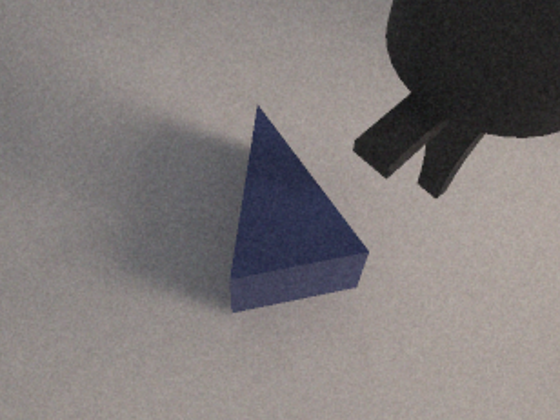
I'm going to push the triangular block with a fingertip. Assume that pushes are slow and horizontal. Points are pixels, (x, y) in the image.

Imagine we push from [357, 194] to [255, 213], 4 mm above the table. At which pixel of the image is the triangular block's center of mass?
[282, 226]

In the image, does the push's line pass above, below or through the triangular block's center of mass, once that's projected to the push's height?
Above it

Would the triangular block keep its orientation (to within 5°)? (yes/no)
no
